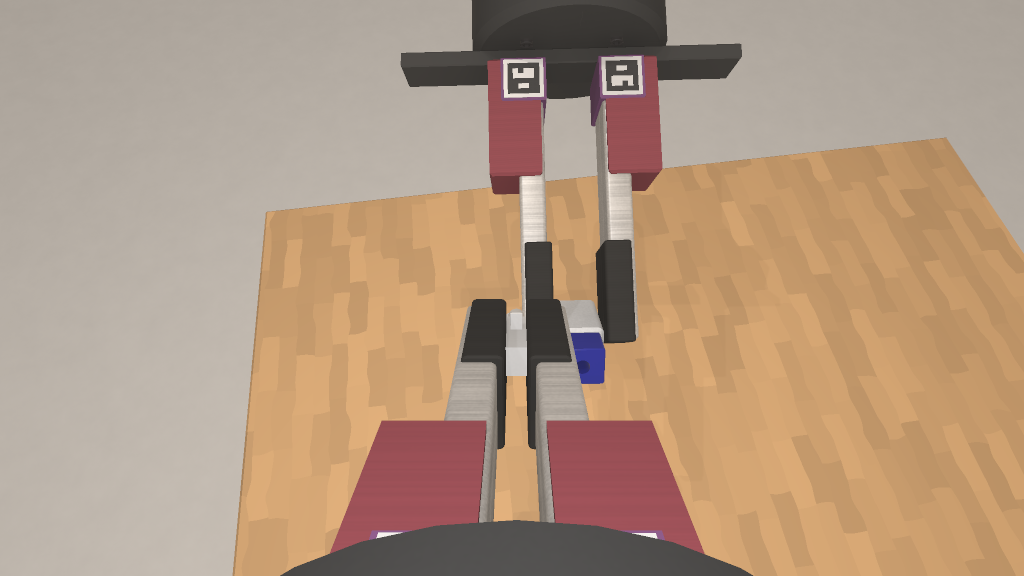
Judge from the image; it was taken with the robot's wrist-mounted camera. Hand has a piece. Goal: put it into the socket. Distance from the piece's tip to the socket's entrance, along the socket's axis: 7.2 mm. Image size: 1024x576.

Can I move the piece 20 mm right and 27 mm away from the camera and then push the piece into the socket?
Yes. It's already straight, so go ahead.
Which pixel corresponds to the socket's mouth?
(582, 367)
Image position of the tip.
(516, 314)
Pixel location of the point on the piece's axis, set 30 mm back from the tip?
(516, 356)
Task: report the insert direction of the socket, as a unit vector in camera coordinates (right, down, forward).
[0.00, -0.37, 0.93]
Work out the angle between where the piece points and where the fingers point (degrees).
0°
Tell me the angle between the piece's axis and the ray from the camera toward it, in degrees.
23°
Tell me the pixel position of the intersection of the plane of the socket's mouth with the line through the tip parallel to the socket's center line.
(516, 305)
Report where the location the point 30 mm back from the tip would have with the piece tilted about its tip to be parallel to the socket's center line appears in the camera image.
(516, 358)
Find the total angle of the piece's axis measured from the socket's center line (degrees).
1°
